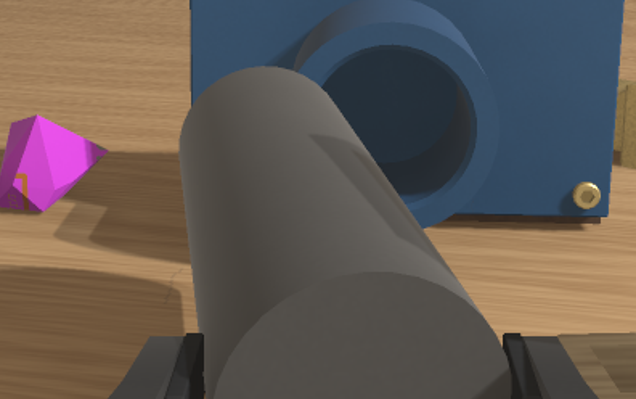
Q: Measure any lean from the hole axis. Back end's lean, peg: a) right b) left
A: a

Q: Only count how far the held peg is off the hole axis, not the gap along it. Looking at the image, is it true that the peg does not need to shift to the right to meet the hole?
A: No

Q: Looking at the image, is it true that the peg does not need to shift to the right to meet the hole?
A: No

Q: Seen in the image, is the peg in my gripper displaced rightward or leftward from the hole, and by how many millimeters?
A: Leftward, 22.6 mm

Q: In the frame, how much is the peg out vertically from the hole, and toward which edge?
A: 1.3 mm, toward the top edge

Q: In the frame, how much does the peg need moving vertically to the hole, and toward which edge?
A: 1.3 mm, toward the bottom edge

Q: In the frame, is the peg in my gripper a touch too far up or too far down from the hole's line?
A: up
